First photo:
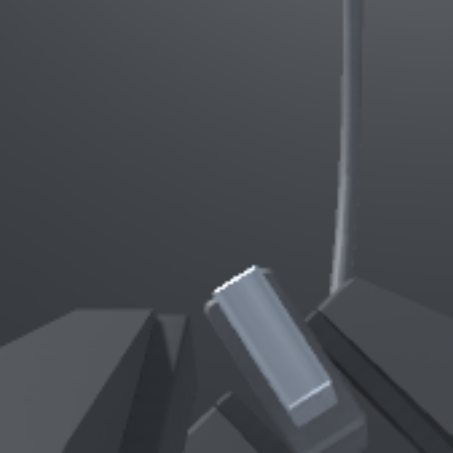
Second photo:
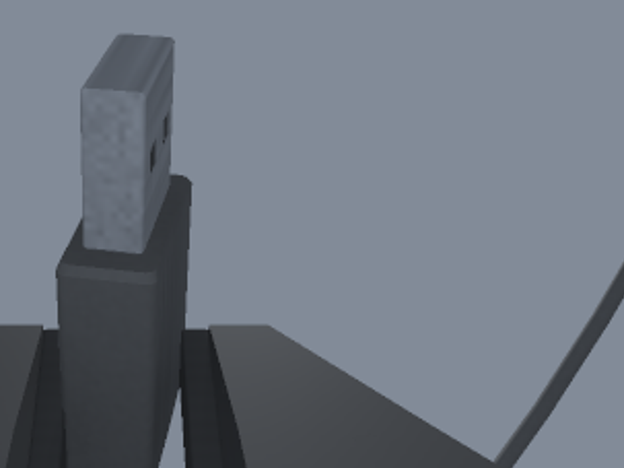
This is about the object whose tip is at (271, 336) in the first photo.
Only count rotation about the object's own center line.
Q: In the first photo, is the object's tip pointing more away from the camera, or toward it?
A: toward

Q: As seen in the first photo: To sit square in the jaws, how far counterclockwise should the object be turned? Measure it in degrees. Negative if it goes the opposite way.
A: 12
